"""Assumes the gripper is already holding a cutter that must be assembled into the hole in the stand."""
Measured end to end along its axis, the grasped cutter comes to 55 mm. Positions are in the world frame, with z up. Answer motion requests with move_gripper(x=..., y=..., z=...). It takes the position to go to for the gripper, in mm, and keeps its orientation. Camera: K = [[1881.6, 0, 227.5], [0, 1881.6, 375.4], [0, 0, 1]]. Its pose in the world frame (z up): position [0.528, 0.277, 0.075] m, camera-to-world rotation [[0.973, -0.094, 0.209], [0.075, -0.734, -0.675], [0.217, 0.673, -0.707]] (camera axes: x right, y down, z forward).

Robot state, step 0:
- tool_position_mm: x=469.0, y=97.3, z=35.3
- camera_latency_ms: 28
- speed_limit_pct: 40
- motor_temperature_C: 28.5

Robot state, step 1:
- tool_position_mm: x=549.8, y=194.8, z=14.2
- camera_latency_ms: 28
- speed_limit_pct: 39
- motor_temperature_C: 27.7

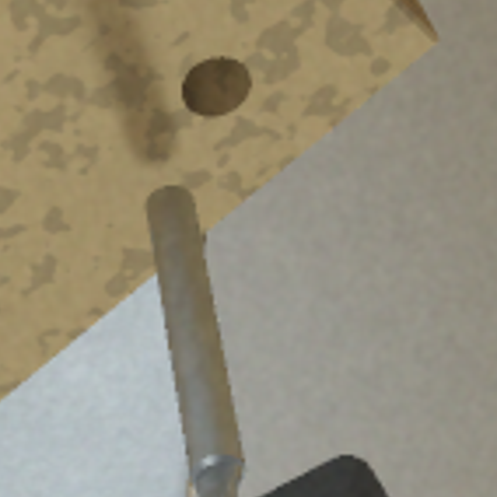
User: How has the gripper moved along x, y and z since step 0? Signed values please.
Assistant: x=80.8, y=97.5, z=-21.1

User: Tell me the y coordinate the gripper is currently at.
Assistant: 194.8

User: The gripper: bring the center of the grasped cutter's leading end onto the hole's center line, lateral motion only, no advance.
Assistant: move_gripper(x=553.1, y=202.0, z=14.2)
